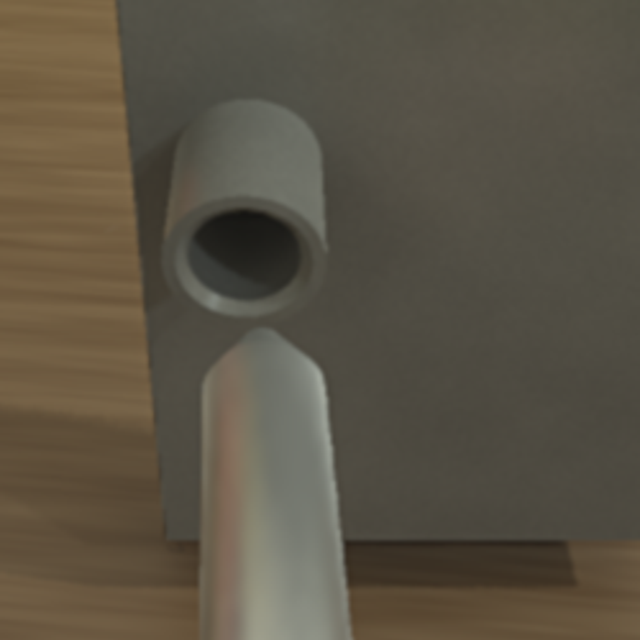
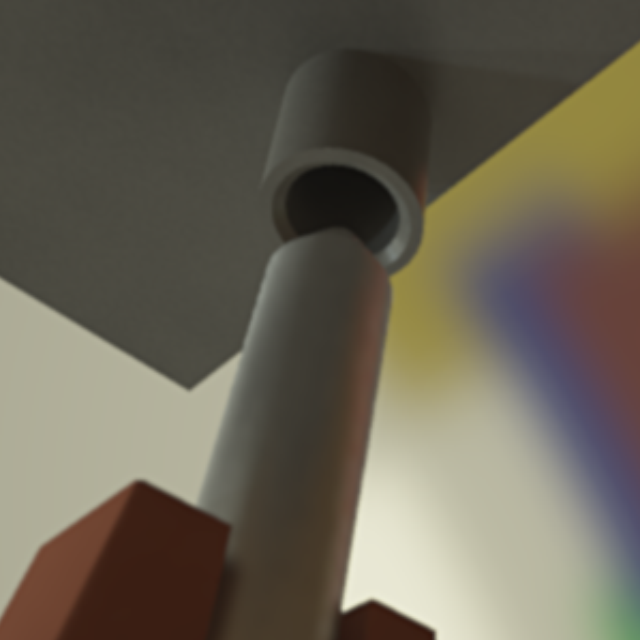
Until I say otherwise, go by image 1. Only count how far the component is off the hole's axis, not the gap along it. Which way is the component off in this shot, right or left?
It's off to the right.

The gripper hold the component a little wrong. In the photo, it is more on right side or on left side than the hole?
Right side

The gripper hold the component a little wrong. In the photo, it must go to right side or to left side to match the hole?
Left side

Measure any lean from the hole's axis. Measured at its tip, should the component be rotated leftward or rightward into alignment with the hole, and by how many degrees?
Rightward, 3°

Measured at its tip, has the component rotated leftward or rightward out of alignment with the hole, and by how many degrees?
Leftward, 3°

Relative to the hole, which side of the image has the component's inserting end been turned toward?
Left

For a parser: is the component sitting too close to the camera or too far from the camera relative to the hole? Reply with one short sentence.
It is too far from the camera.
